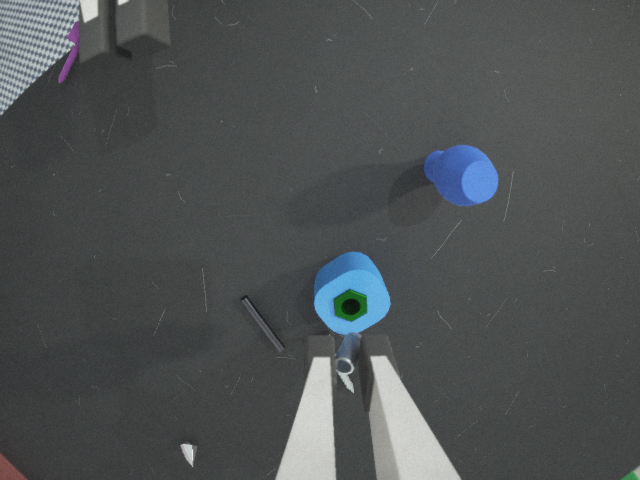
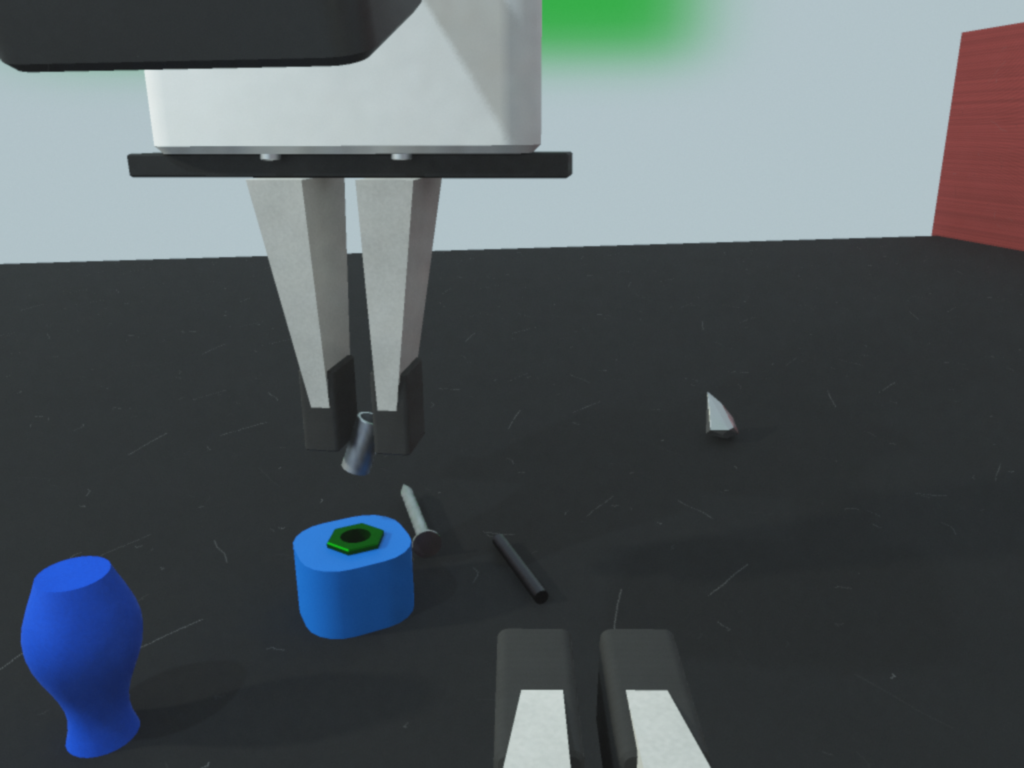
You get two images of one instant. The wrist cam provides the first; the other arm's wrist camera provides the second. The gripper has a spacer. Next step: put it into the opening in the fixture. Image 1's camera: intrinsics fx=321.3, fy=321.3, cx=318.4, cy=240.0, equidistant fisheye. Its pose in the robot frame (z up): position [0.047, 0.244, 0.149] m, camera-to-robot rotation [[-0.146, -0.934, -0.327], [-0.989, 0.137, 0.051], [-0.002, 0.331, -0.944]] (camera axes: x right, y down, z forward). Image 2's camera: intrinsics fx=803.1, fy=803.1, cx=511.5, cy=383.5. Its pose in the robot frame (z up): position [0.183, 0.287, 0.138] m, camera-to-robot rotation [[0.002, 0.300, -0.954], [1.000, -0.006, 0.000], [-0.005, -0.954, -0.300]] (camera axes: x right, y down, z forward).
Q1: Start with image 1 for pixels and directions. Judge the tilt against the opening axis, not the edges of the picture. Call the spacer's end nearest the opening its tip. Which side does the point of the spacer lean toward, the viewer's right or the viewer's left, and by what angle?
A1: The viewer's right, 20°

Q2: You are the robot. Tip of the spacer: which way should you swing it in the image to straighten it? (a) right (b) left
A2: b

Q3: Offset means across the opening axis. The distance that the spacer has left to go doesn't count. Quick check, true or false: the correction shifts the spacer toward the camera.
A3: True

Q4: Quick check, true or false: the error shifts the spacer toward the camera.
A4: False
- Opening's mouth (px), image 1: (350, 307)
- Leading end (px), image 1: (354, 340)
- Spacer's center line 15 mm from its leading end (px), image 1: (344, 364)
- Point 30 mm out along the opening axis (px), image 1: (357, 347)
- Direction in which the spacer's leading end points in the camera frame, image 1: [0.34, -0.34, 0.88]
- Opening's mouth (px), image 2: (355, 535)
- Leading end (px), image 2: (355, 467)
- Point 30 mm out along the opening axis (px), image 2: (348, 441)
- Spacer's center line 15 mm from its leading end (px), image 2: (370, 423)
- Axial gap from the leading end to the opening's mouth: 20 mm
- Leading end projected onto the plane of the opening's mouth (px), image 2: (360, 529)
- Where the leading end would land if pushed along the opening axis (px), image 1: (350, 314)

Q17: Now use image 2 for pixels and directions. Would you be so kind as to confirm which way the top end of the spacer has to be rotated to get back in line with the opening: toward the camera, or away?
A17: Away
